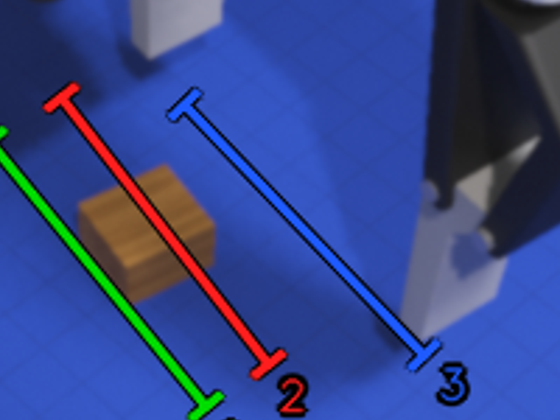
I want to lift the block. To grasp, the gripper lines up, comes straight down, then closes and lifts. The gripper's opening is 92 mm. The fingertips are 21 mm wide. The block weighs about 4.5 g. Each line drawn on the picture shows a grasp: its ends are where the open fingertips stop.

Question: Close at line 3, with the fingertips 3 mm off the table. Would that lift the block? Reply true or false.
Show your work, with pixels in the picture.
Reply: Open fingertips: (184, 104) and (424, 355)
Way in: clear.
Between the pads: nothing. They close 10 mm to the side of it.
Answer: false
